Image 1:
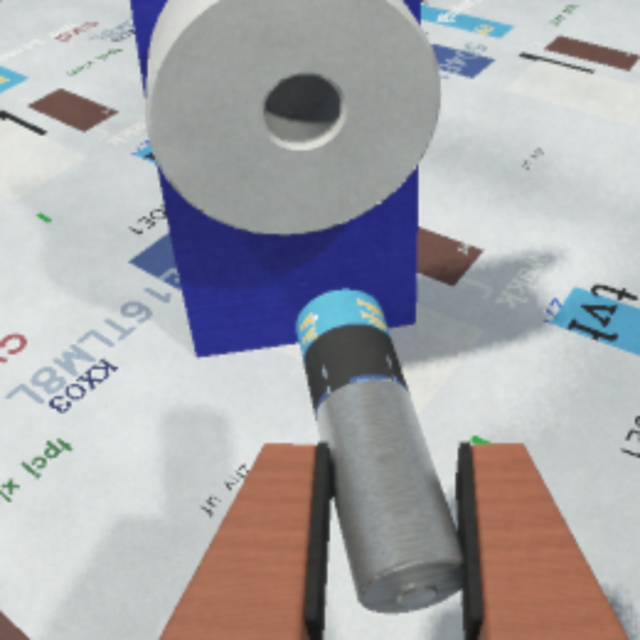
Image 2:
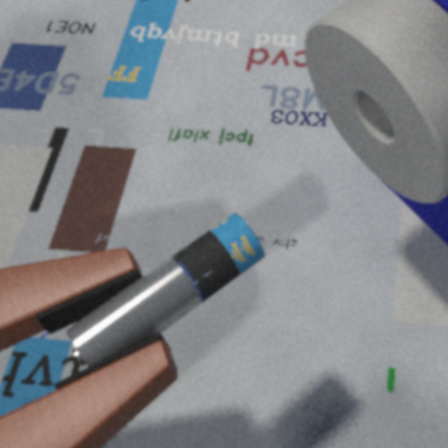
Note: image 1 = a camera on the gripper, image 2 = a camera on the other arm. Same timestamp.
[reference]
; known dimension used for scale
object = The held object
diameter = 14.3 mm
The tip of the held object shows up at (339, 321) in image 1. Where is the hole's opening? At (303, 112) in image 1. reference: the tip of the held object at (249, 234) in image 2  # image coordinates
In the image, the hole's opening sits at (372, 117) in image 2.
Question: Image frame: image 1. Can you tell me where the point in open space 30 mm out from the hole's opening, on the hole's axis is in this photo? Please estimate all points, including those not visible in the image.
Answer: (330, 198)
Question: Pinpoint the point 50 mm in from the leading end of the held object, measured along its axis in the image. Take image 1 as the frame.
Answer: (415, 589)
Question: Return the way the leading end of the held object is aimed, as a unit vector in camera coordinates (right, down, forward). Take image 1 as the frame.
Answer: [-0.23, -0.48, 0.85]
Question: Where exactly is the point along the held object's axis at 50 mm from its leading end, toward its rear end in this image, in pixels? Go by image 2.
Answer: (81, 355)
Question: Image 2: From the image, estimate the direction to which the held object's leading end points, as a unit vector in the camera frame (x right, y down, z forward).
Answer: [0.76, -0.51, 0.40]
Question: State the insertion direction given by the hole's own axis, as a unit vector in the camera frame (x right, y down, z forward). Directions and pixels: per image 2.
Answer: [0.76, -0.52, 0.40]
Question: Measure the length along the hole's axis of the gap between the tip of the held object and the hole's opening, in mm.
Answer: 42 mm
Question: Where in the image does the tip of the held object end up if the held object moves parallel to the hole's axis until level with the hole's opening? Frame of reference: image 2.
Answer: (369, 146)
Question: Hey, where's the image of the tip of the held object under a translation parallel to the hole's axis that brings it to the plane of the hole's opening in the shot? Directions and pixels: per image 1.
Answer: (300, 180)
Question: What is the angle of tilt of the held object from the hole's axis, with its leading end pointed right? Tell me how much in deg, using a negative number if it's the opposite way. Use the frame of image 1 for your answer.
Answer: 1
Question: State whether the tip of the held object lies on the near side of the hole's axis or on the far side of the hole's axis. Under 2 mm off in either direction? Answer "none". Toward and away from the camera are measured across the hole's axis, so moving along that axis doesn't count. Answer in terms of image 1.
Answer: far side
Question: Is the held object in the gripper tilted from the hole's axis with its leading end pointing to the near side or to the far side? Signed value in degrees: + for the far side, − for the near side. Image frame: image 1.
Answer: 0
